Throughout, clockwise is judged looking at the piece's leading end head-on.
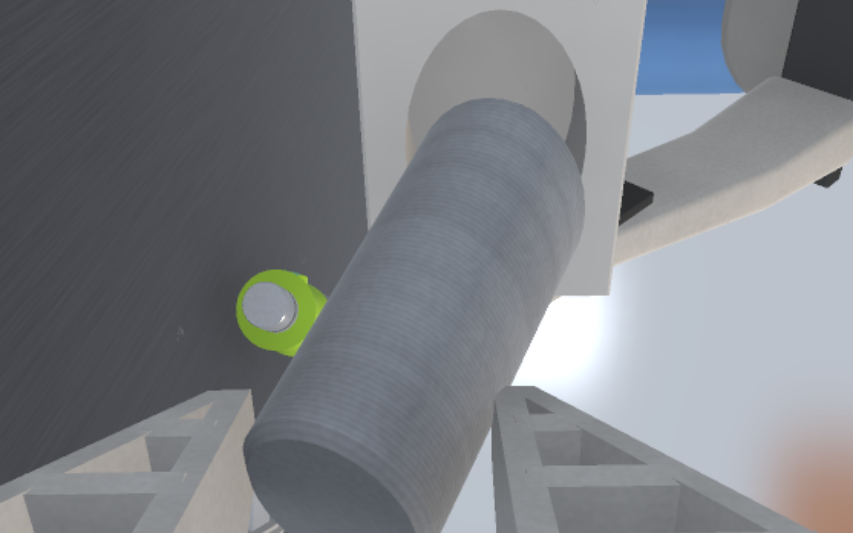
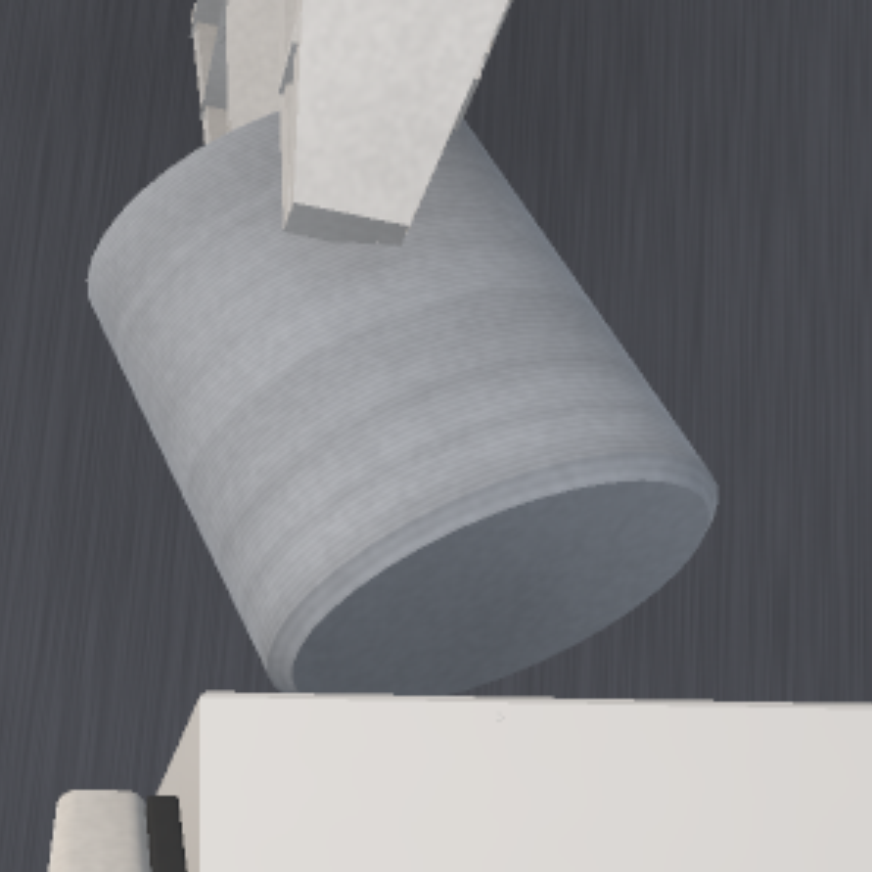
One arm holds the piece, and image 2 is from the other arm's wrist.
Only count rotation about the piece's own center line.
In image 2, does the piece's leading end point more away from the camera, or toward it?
toward
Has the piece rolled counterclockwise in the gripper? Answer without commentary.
yes
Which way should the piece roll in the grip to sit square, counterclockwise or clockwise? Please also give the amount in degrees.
6 degrees clockwise
